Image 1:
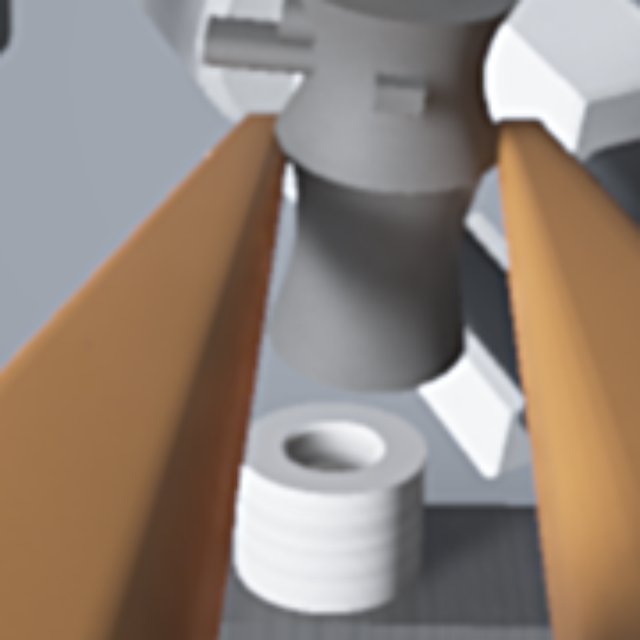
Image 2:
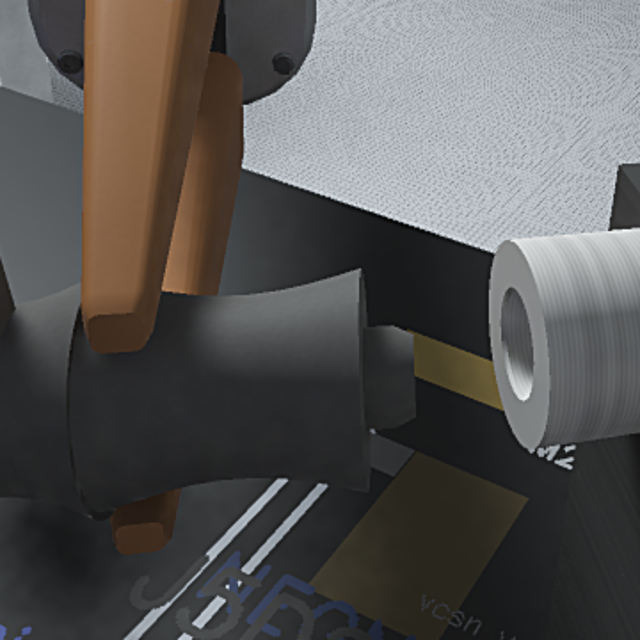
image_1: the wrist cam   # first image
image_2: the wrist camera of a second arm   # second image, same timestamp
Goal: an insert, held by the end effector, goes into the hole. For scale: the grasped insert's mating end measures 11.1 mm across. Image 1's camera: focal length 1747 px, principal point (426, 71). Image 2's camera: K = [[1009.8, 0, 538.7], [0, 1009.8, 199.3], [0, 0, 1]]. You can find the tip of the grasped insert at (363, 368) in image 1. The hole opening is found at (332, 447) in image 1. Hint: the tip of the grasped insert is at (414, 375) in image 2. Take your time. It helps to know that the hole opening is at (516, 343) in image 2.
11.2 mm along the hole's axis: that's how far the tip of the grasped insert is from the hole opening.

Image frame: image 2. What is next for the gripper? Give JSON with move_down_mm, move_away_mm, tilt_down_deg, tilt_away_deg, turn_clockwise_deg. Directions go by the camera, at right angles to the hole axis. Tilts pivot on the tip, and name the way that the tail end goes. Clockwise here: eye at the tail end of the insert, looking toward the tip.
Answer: {"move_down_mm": -2.1, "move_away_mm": -2.9, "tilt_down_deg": 4, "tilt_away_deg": -10, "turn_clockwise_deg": 0}
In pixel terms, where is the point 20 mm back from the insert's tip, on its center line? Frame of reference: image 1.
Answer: (379, 227)
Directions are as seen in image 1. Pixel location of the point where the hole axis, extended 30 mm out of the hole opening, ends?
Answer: (339, 220)
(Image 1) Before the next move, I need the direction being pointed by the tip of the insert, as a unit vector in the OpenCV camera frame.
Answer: [-0.11, 0.89, 0.44]
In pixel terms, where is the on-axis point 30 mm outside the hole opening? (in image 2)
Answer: (236, 377)
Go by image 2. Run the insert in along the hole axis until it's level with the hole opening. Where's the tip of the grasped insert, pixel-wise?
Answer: (511, 362)
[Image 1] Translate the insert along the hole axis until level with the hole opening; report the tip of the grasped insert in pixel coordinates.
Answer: (360, 451)
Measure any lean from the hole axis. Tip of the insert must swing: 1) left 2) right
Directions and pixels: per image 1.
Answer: 2
